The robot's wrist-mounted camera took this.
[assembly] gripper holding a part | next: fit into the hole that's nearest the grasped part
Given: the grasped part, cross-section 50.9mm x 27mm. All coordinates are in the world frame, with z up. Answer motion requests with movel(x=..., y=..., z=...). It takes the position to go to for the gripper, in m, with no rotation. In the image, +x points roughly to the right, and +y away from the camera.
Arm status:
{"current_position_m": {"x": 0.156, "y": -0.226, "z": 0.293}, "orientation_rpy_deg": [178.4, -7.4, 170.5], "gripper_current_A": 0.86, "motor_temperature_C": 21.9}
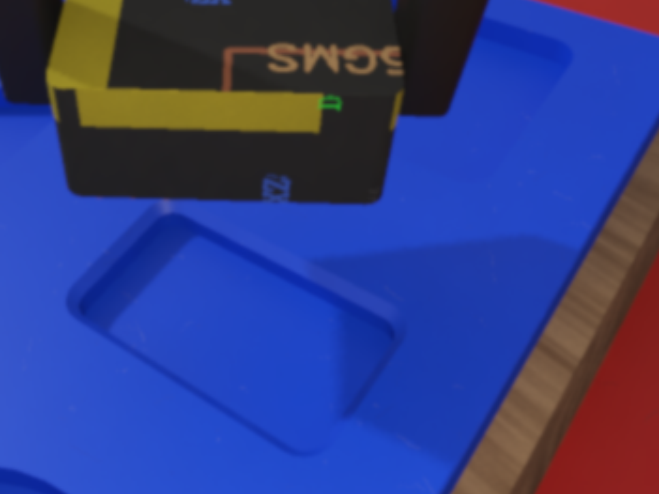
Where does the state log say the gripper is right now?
{"x": 0.156, "y": -0.226, "z": 0.293}
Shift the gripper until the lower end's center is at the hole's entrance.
movel(x=0.151, y=-0.242, z=0.267)
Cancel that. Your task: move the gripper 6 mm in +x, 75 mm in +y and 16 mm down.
movel(x=0.162, y=-0.151, z=0.277)
